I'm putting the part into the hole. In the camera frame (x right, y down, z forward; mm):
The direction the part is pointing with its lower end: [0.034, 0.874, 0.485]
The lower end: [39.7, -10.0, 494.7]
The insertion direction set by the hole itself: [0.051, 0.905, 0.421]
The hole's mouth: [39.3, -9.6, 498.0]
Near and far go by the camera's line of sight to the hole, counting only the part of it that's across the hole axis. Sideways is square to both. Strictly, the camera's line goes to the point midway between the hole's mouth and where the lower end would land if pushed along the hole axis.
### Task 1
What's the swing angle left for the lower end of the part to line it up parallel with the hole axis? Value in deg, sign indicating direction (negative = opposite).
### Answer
-1

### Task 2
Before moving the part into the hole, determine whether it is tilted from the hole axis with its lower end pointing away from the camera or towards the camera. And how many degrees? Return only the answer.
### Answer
Away, 4°

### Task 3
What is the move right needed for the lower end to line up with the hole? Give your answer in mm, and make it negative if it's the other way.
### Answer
-1
